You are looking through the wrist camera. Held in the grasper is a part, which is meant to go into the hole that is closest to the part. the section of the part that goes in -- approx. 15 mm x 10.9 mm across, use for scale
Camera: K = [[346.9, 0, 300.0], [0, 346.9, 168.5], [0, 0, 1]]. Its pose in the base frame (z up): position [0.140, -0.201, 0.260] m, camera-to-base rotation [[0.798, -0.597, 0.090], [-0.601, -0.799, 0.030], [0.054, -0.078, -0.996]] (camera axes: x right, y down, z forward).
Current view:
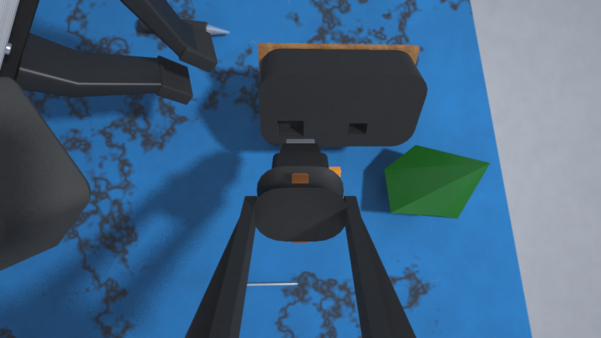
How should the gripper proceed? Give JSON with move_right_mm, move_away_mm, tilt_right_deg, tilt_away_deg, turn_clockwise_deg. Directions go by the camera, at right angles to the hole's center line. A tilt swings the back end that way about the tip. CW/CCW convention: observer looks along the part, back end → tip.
{"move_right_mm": -4.9, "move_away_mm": 3.0, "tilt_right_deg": 2, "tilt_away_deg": 12, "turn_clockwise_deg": 2}
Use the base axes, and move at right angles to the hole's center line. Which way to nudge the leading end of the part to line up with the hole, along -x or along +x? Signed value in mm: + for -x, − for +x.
5
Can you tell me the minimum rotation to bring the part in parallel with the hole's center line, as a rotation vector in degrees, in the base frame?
[10, -5, 2]
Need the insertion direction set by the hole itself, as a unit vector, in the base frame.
[0.45, 0.60, -0.66]
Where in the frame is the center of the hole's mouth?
(290, 128)
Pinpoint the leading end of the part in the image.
(300, 147)
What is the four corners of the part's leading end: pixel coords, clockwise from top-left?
(286, 138), (313, 138), (313, 155), (287, 155)
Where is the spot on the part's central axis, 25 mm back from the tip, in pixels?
(300, 172)
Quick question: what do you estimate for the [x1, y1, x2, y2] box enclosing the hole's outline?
[277, 120, 304, 136]
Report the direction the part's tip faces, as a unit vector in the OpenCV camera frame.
[0.00, -0.54, 0.84]
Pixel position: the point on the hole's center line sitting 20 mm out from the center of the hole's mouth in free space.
(291, 151)
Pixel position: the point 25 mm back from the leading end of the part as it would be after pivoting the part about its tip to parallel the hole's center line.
(302, 180)
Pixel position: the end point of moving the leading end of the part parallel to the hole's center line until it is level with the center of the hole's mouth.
(298, 124)
